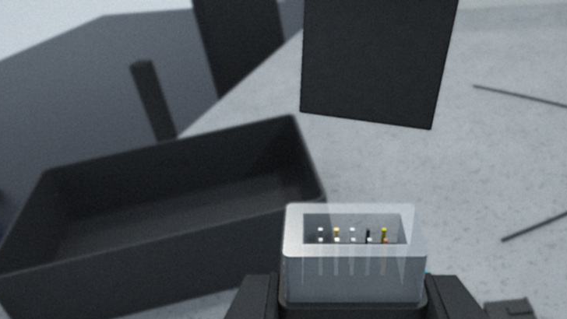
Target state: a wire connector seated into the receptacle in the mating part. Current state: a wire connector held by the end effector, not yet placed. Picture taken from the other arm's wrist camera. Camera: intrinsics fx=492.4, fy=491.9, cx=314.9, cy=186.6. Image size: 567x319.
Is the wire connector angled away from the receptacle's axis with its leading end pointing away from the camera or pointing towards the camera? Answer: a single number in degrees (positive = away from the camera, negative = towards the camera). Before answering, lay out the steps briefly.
Leading end at (366, 109)
10 mm back along its center line: (376, 40)
If it were straight, that would be at (371, 39)
The difference has a component of 0.2 px away from the camera
At about 2.3 px/mm, that's 0.2 / 2.3 = 0.1 mm
Its rear end leans asin(0.1 / 10) = 1° that way, so its leading end points towards the camera
Answer: -1

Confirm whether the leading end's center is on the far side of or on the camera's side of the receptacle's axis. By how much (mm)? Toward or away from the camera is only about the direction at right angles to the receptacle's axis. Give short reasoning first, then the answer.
Leading end at (366, 109), receptacle at (353, 227)
Gap along the axis ≈ 26.9 mm
Pushed straight in, it lands at (357, 253)
Its miss has a component of 25.0 px towards the camera
Scale that way ≈ 3.58 px/mm
Offset = 25.0 / 3.58 = 7.0 mm
Answer: camera's side, 7.0 mm

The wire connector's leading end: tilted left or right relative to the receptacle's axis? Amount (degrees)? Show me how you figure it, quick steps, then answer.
Leading end at (366, 109)
10 mm back along its center line: (376, 40)
If it were straight, that would be at (371, 39)
The difference has a component of 4.7 px right
At about 7.67 px/mm, that's 4.7 / 7.67 = 0.6 mm
Its rear end leans asin(0.6 / 10) = 3° that way, so its leading end points left
Answer: left, 3 degrees

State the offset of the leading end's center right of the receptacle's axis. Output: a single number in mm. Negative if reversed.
1.1

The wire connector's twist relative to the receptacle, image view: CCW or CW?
CW

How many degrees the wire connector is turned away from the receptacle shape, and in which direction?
11° clockwise
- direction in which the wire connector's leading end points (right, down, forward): [-0.06, 0.83, 0.55]
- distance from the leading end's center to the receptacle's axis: 7.1 mm
